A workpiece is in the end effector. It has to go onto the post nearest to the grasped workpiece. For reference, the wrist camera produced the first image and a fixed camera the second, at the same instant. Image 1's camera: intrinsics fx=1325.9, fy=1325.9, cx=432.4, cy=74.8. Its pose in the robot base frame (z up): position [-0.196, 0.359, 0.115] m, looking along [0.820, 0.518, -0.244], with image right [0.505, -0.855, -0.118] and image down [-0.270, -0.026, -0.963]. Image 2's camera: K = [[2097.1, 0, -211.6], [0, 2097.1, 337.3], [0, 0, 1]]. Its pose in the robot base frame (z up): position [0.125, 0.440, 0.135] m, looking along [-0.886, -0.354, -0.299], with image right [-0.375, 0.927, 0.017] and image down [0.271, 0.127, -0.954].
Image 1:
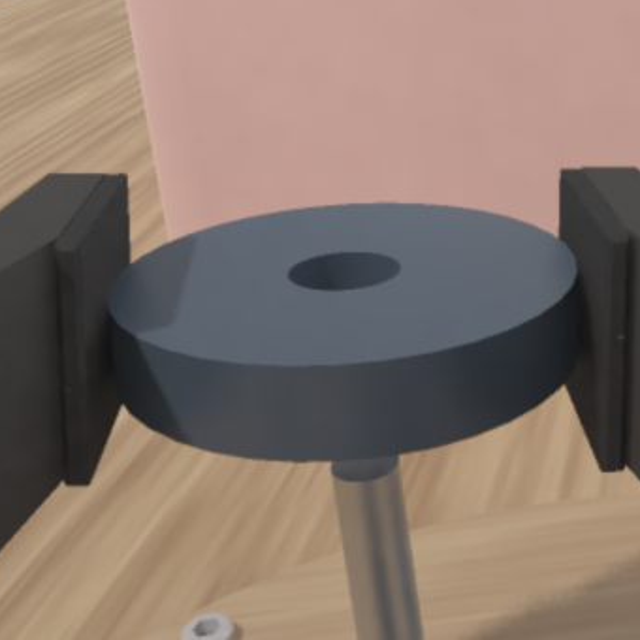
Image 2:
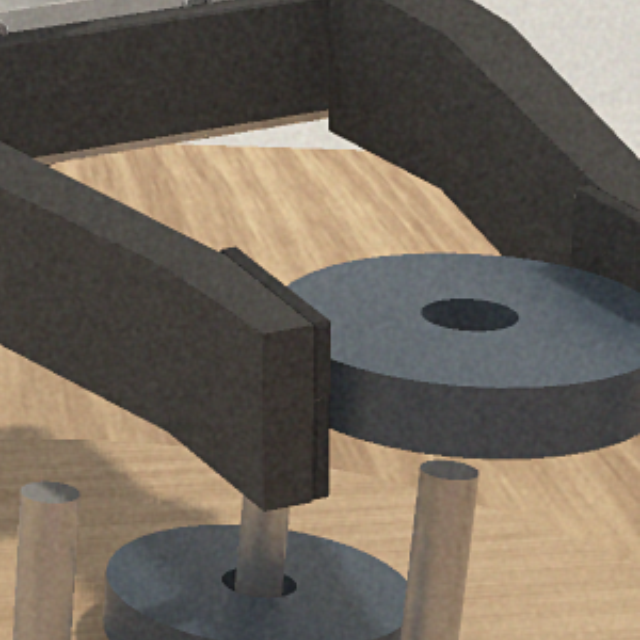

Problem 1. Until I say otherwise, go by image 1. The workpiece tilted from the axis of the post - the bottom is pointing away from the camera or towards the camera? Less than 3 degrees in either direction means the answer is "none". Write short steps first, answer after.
Bottom at [349, 353]
10 mm back along its center line: [343, 249]
If it were straight, that would be at [334, 252]
The difference has a component of 1.7 px away from the camera
At about 4.02 px/mm, that's 1.7 / 4.02 = 0.4 mm
Its top leans asin(0.4 / 10) = 2° that way, so its bottom points towards the camera
Final answer: none
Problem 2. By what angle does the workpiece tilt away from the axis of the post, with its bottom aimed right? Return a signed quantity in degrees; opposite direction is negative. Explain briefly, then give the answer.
Bottom at [349, 353]
10 mm back along its center line: [343, 249]
If it were straight, that would be at [334, 252]
The difference has a component of 8.6 px right
At about 11.17 px/mm, that's 8.6 / 11.17 = 0.8 mm
Its top leans asin(0.8 / 10) = 5° that way, so its bottom points left
Final answer: -5
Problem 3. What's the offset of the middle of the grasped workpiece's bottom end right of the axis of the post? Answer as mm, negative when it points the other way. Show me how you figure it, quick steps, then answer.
Bottom at [349, 353], post at [364, 463]
Gap along the axis ≈ 10.7 mm
Pushed straight on, it lands at [364, 457]
Its miss has a component of 0.9 px right
Scale that way ≈ 10.79 px/mm
Offset = 0.9 / 10.79 = 0.1 mm
Final answer: 0.1
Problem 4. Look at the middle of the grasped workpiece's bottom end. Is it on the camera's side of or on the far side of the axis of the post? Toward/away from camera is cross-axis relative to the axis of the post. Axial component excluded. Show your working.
Image 1: bottom at [349, 353], post at [364, 463]
Image 2: bottom at [464, 382], post at [449, 470]
Let g be the gap along the axis, d the offset away from image 1's camera, and s the offset to the right in image 1
s ≈ 0.1 mm
In image 1 it looks 9.7 mm out along the axis: 0.87 g + 0.5 d = 9.7
In image 2 it looks 9.8 mm out along the axis: 0.94 g - 0.28 d - 0.19 s = 9.8
Solving: g = 10.7 mm, d = 0.8 mm
Final answer: Far side
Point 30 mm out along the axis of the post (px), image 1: [319, 156]
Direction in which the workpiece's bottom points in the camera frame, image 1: [0.05, 0.98, 0.20]
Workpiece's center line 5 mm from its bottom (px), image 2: [467, 340]
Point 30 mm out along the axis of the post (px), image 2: [480, 210]
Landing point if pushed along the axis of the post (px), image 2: [453, 473]
